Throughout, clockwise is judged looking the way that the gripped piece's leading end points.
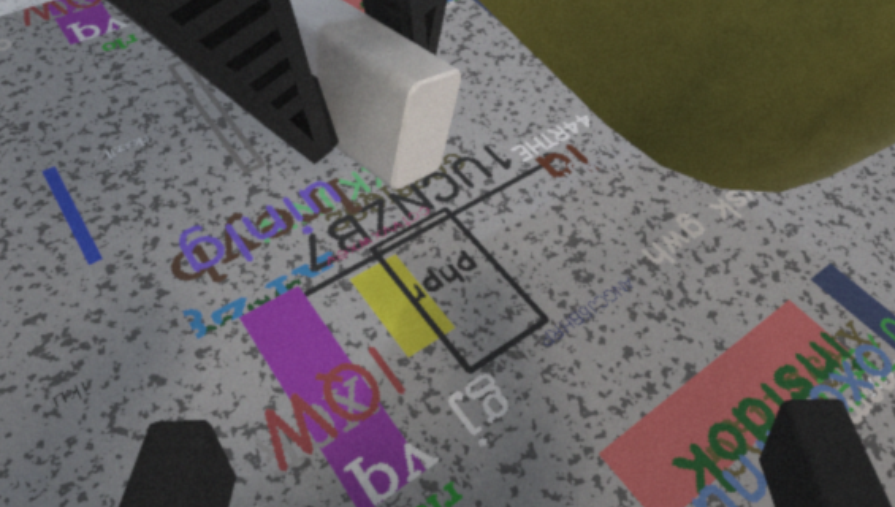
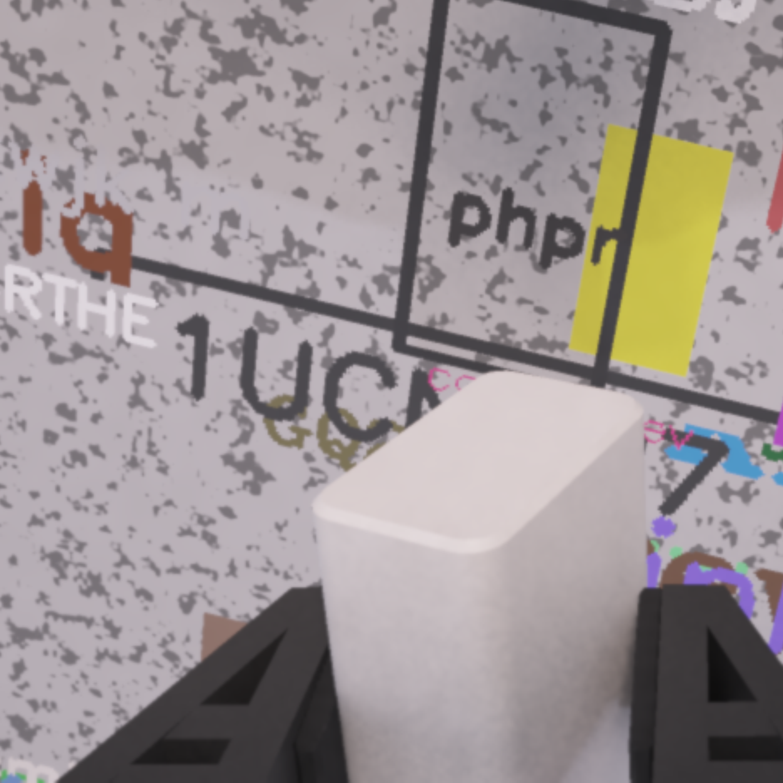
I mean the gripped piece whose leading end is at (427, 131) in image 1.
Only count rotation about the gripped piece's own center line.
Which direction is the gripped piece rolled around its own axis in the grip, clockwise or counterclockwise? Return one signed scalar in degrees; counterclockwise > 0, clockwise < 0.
+24

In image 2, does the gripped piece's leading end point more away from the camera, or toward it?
toward
